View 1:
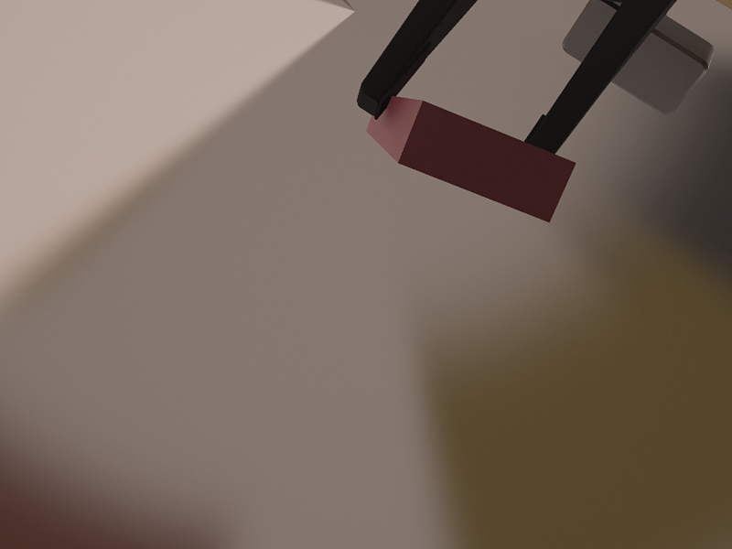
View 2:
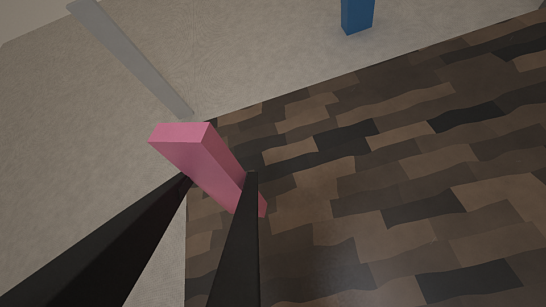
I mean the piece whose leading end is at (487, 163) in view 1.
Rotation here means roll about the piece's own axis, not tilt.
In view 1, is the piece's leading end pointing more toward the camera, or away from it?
Toward
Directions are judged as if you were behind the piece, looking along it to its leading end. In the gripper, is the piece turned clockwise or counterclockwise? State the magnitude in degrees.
Clockwise, 11 degrees
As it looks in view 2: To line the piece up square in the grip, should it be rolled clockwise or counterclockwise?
Counterclockwise
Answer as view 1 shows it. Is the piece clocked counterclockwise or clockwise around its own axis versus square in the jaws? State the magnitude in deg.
Counterclockwise, 11 degrees
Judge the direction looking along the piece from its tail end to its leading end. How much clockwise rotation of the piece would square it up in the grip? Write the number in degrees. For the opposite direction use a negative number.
-11
